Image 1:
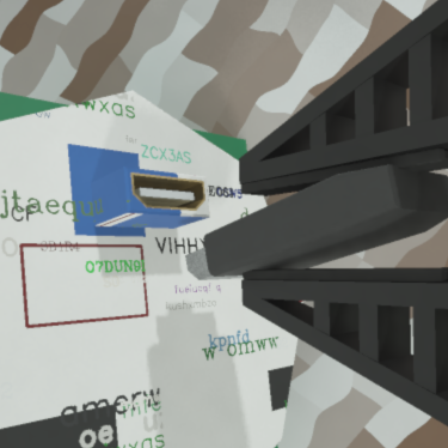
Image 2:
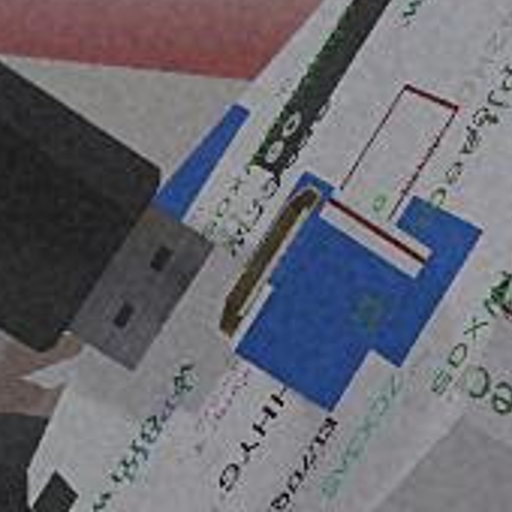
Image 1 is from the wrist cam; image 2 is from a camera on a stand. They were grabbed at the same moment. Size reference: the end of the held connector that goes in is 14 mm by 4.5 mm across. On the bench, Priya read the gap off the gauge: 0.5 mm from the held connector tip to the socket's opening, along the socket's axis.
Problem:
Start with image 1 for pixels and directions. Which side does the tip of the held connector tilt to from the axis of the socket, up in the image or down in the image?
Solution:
down
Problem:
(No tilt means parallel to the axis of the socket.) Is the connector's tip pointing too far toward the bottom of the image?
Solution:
Yes
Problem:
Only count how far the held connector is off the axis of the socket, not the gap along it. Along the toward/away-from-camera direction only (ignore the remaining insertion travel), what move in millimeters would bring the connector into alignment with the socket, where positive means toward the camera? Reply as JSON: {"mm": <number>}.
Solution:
{"mm": 5}
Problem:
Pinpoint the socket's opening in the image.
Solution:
(170, 193)
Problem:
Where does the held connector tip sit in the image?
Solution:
(217, 267)
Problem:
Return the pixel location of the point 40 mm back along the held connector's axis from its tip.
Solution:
(409, 196)
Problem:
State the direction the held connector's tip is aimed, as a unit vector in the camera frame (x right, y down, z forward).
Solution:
[-0.66, 0.22, 0.72]
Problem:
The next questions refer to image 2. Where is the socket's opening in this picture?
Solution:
(266, 257)
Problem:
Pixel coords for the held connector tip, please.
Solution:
(167, 302)
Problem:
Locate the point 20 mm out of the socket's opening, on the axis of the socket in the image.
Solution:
(91, 145)
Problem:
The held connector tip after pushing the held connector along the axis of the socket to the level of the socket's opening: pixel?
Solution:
(171, 304)
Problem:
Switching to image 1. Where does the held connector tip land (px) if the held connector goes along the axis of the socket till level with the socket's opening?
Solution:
(216, 267)
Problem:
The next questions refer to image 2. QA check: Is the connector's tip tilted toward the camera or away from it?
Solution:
The tip is tilted 6° away from the camera.
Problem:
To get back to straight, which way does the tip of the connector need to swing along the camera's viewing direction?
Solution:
Toward the camera
